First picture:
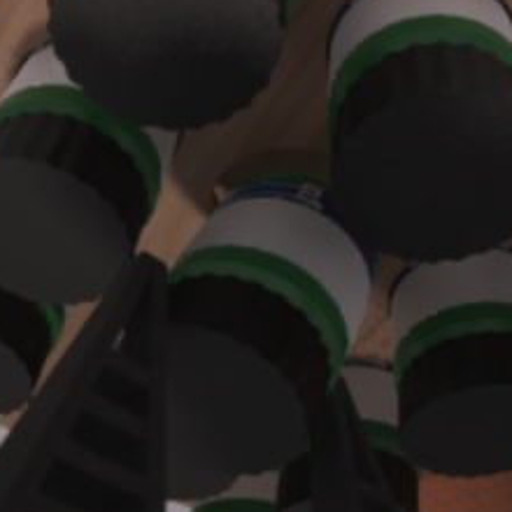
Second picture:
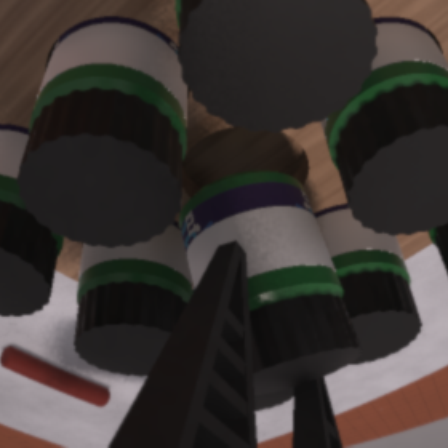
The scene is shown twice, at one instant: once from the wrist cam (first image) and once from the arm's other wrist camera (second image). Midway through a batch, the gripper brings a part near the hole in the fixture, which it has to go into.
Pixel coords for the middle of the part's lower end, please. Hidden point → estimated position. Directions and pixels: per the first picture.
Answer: (298, 242)
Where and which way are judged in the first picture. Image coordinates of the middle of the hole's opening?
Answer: (292, 217)
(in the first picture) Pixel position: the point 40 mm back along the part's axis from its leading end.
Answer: (212, 390)
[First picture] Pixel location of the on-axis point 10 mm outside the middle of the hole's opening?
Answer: (288, 253)
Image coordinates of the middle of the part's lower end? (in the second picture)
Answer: (240, 202)
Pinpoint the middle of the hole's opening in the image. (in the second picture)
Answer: (245, 174)
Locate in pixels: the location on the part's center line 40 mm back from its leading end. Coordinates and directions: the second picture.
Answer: (290, 360)
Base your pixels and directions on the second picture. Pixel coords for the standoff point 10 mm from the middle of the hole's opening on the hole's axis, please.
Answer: (248, 204)
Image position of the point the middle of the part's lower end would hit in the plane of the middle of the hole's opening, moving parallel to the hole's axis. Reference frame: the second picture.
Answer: (237, 177)
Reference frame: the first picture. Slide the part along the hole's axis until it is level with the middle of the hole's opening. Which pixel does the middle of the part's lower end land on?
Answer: (300, 212)
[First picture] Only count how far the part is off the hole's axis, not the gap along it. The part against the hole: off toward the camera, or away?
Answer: toward the camera
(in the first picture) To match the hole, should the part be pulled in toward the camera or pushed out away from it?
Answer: Pushed out
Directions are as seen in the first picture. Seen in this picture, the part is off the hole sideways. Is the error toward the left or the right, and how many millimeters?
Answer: Toward the right, 1.4 mm
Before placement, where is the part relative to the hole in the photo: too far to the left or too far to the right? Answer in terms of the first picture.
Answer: It's too far to the right.
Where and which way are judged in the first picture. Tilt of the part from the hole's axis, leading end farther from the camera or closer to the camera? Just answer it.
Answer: farther
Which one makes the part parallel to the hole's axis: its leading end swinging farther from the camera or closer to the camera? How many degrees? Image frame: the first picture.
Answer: closer, 7°
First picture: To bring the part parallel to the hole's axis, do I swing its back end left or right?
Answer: right
